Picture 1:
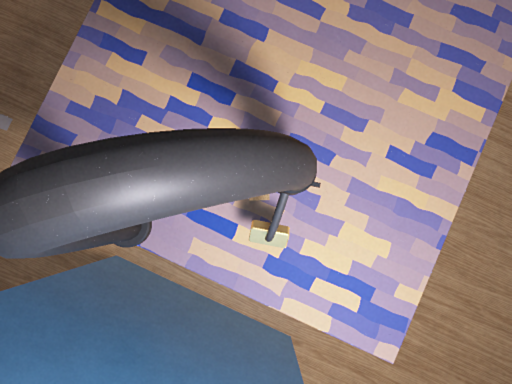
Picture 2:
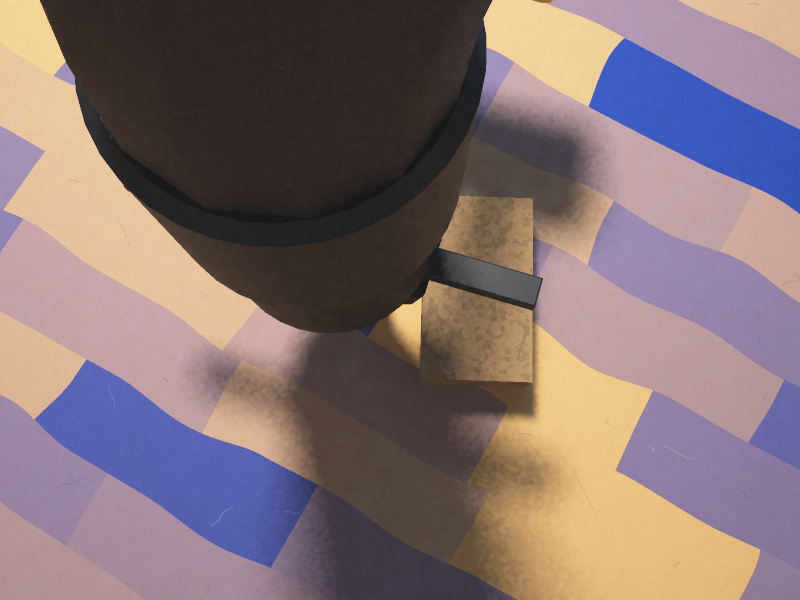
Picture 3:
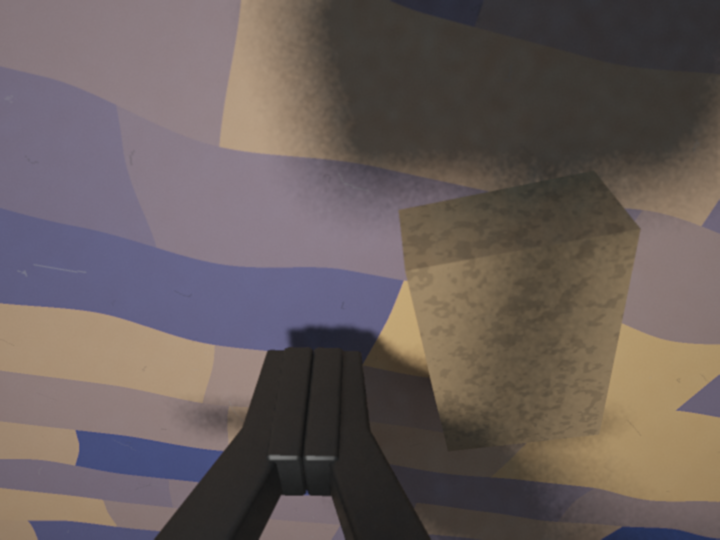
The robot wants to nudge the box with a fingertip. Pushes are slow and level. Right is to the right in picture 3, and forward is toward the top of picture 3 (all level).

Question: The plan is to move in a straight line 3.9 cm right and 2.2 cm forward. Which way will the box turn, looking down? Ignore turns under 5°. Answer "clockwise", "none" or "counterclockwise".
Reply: clockwise
